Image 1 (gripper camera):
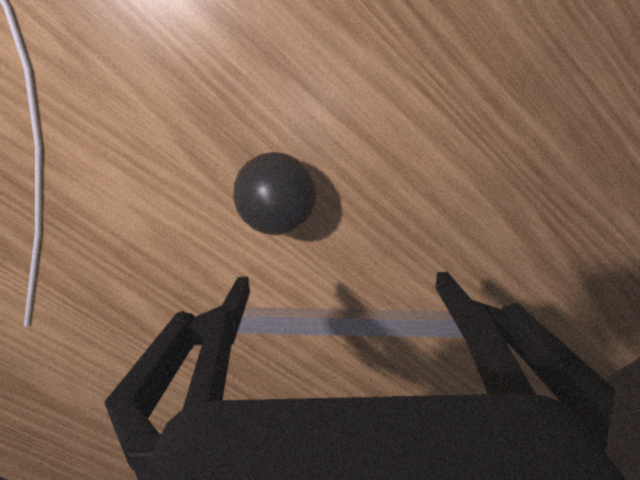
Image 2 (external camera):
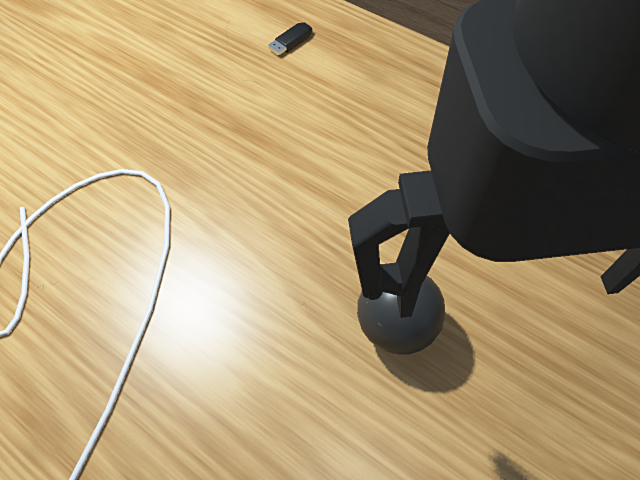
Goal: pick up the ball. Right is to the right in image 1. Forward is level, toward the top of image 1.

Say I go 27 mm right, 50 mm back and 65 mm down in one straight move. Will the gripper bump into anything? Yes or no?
No
